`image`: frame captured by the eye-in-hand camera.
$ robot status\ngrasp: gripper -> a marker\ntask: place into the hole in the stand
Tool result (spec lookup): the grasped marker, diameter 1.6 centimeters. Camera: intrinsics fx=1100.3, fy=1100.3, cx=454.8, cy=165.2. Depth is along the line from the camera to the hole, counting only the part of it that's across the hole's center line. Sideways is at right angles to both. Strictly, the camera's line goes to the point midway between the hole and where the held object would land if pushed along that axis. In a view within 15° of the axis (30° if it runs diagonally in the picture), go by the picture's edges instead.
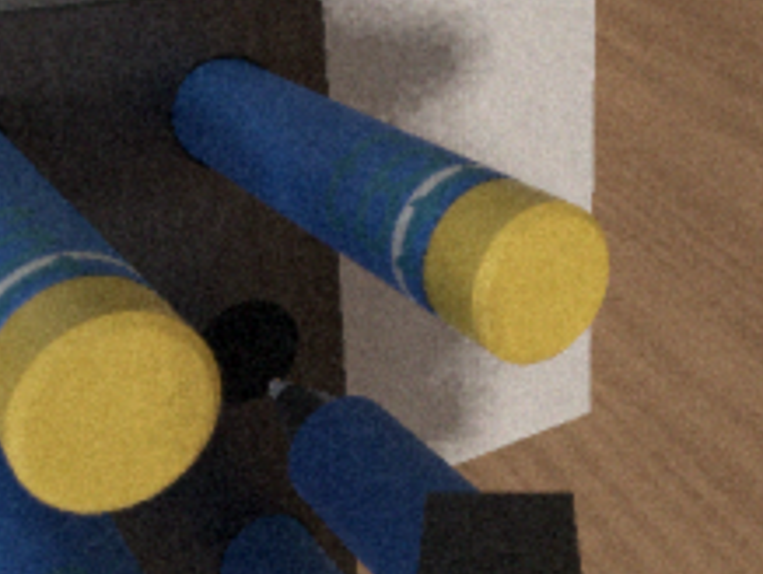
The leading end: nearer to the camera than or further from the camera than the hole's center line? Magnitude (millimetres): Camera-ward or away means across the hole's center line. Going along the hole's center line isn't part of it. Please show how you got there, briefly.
Leading end at (274, 384), hole at (248, 351)
Gap along the axis ≈ 9.1 mm
Pushed straight in, it lands at (251, 361)
Its miss has a component of 9.1 px further from the camera
Scale that way ≈ 5.19 px/mm
Offset = 9.1 / 5.19 = 1.8 mm
Answer: Further, 1.8 mm

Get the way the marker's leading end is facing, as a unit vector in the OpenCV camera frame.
[-0.55, -0.24, 0.80]

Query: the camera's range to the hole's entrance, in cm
18.2 cm
